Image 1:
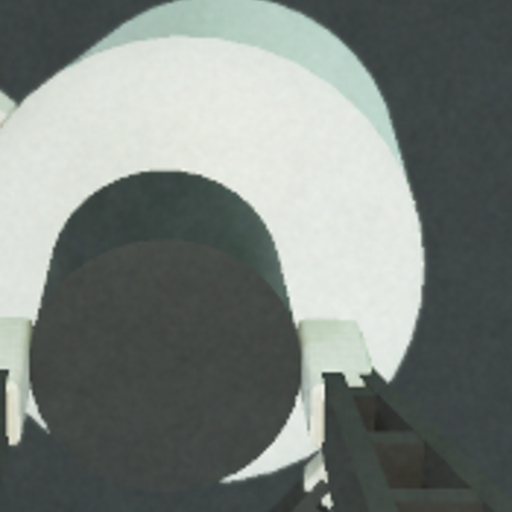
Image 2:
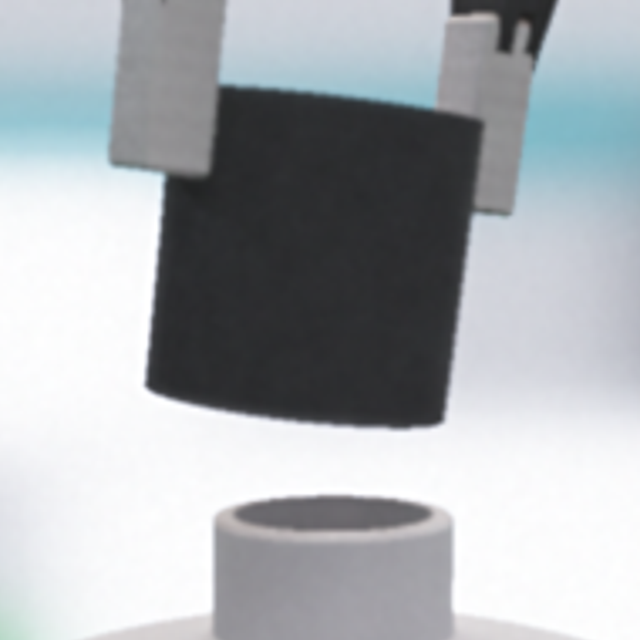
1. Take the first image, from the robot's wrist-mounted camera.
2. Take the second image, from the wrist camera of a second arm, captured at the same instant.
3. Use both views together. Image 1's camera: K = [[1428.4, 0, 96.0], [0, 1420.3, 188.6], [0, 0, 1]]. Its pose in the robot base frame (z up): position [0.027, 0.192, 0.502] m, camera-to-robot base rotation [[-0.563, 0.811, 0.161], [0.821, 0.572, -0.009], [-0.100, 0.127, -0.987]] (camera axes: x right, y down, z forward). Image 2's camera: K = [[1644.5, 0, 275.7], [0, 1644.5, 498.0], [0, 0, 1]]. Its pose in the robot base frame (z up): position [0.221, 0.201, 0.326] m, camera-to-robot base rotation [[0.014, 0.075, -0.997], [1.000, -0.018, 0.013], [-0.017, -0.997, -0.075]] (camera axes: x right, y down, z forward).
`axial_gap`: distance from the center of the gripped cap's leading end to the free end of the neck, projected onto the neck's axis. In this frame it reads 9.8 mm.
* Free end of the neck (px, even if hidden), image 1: [173, 303]
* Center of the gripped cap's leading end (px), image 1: [164, 280]
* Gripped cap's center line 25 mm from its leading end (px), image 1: [164, 356]
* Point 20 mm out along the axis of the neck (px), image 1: [156, 350]
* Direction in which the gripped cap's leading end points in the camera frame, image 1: [0.05, -0.28, 0.96]
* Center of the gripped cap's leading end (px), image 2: [293, 404]
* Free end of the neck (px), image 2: [332, 512]
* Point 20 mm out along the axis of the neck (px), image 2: [332, 302]
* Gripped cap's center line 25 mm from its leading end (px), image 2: [324, 143]
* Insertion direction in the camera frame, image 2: [0.01, 0.98, 0.18]
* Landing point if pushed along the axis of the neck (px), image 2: [294, 504]
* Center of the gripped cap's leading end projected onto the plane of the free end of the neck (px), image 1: [172, 260]
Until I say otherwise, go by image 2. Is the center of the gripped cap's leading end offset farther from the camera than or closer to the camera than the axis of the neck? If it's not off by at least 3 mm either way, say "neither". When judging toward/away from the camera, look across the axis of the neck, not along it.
Farther
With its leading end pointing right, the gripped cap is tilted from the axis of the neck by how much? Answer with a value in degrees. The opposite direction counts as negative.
-7
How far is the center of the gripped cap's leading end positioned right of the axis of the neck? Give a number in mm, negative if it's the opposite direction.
-3.7
